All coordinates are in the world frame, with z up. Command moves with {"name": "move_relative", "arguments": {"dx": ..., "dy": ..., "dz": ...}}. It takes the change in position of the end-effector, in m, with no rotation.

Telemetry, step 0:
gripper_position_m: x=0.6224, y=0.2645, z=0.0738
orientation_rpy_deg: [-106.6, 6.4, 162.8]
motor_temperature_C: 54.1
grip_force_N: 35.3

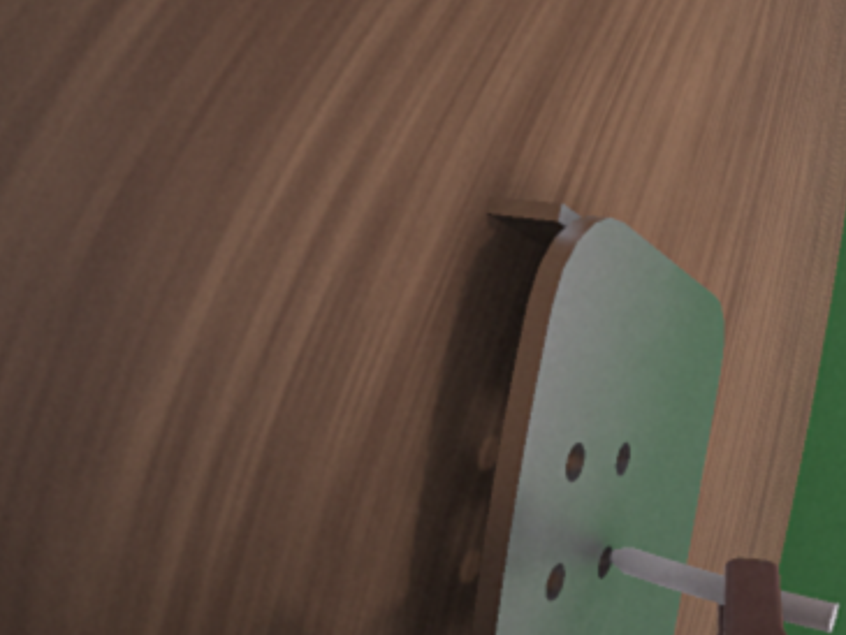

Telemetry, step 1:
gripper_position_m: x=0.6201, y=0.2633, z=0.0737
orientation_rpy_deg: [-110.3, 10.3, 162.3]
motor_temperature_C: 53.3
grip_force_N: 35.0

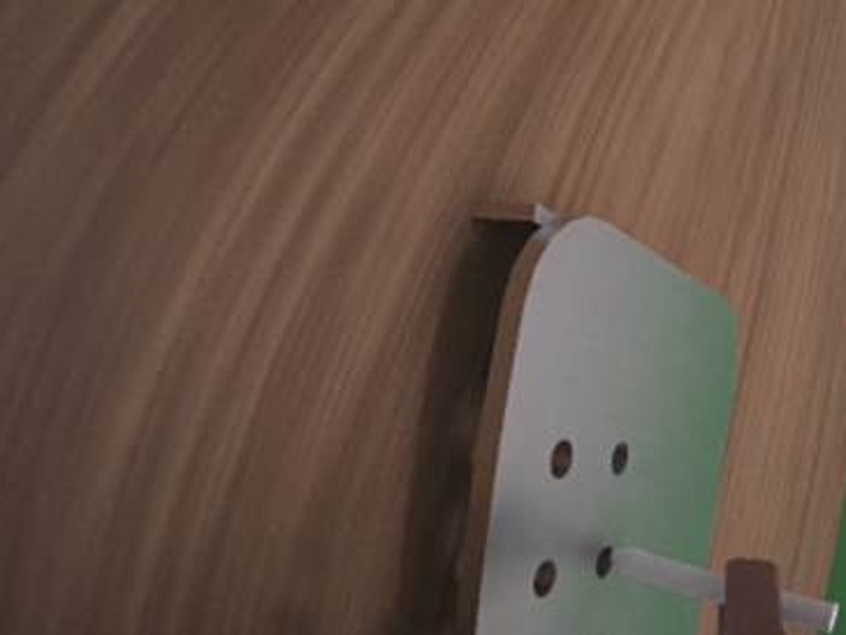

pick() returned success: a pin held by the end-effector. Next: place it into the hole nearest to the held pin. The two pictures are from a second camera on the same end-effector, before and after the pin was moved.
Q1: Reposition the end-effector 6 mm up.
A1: {"name": "move_relative", "arguments": {"dx": 0.0000, "dy": 0.0000, "dz": 0.0060}}

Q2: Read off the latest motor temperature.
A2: 53.3 C
